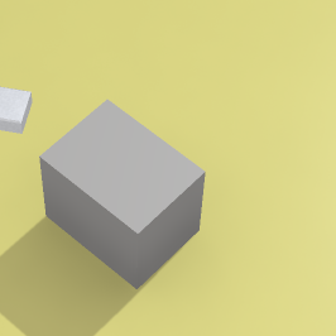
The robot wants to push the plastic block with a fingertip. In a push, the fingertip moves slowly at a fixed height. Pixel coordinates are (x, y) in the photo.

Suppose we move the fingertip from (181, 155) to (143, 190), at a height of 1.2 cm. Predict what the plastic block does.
It slides along with almost no turn.
